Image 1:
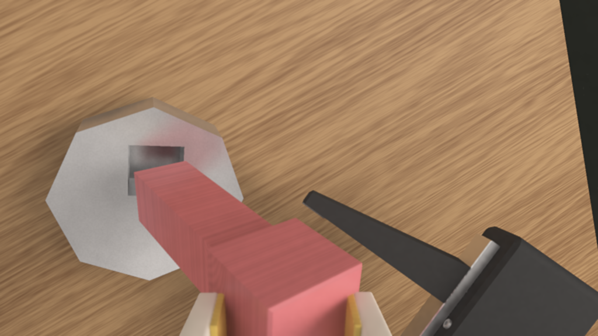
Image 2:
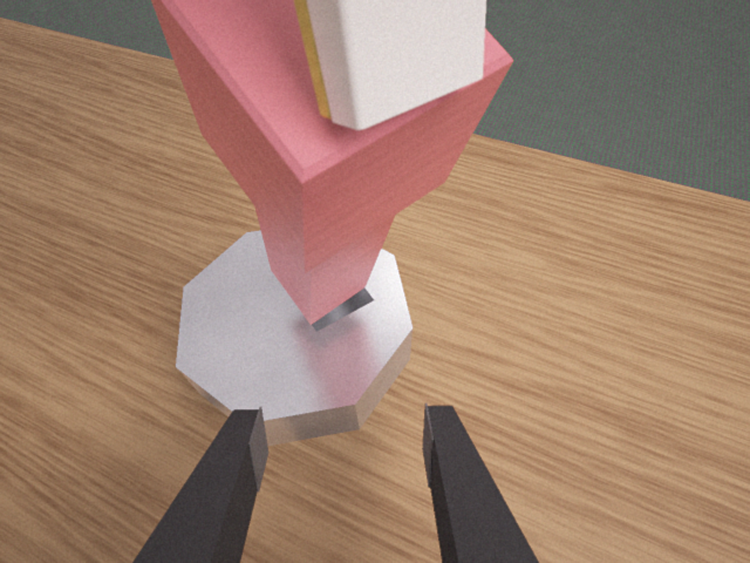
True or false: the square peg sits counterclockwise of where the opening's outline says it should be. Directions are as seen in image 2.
True.
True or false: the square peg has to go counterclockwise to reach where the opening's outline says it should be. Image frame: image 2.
False.
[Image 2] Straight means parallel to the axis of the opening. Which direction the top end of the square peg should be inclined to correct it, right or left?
It should be inclined to the left.
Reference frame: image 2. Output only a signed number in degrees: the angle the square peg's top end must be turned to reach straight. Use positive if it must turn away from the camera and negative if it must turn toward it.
20
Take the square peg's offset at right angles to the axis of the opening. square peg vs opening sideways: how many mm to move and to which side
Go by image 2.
3 mm, right
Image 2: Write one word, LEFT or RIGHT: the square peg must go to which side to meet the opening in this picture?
RIGHT
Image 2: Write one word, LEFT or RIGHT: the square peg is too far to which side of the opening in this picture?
LEFT
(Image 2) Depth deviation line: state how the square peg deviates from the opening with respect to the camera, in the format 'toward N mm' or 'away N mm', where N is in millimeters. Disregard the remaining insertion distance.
toward 4 mm
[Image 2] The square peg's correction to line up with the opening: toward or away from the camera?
Away
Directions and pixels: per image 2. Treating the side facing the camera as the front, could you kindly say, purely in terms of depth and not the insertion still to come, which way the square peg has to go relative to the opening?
Toward the back
